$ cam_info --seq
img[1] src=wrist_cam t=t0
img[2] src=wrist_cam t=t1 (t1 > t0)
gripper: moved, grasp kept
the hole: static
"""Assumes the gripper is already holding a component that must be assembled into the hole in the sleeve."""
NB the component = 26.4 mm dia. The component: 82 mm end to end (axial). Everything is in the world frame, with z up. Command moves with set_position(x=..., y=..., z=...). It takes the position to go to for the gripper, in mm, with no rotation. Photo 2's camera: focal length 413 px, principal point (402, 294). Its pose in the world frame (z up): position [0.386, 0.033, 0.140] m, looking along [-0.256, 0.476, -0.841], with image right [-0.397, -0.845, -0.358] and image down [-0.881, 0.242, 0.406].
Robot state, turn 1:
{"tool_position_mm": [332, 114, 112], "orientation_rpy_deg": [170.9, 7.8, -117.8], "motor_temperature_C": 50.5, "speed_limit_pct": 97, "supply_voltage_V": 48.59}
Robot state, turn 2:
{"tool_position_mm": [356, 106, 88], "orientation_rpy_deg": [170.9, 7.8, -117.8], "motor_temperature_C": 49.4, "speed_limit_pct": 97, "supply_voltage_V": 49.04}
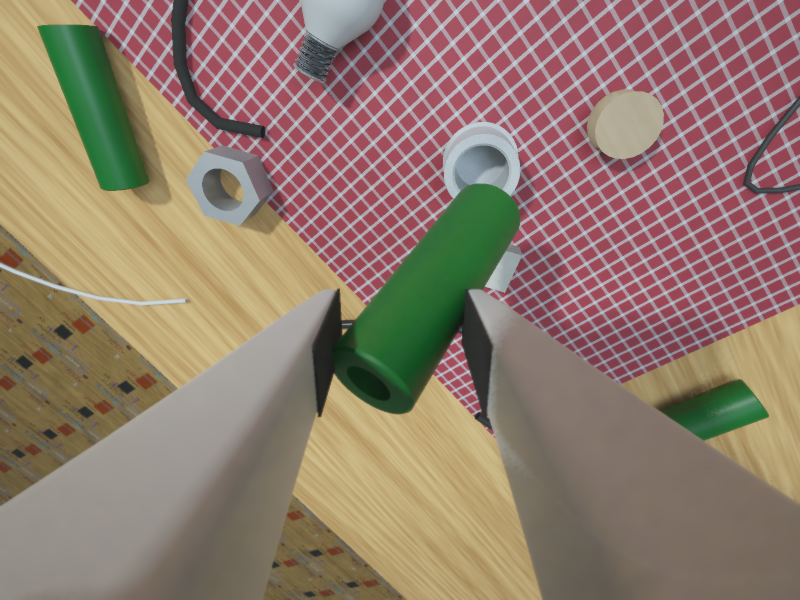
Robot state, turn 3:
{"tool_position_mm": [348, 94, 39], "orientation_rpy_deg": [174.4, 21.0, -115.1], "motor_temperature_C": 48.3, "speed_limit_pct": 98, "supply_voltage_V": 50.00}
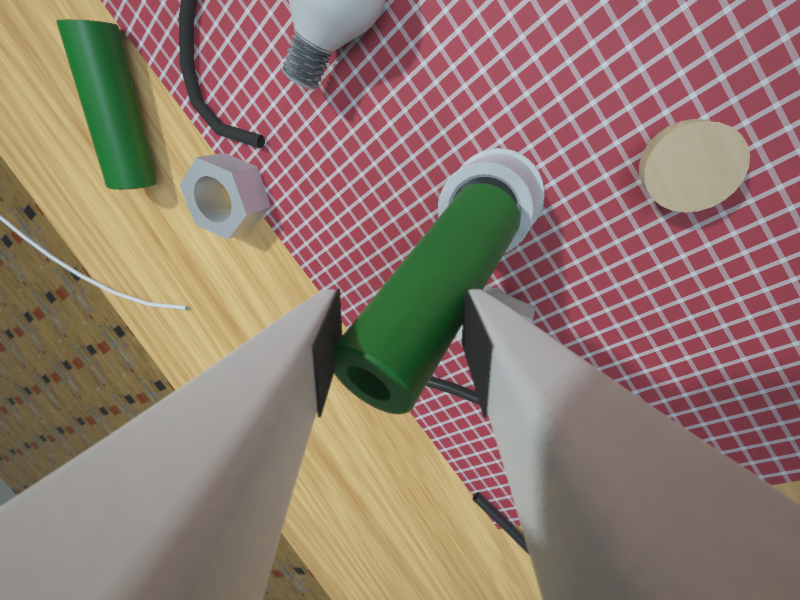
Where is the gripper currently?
[348, 94, 39]
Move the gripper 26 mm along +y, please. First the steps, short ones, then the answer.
Now at [348, 94, 39]
Move by [0, 26, 0]
x: 348 + 0 = 348
y: 94 + 26 = 120
z: 39 + 0 = 39
Final answer: set_position(x=348, y=120, z=39)
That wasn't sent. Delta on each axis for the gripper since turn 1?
[16, -20, -73]
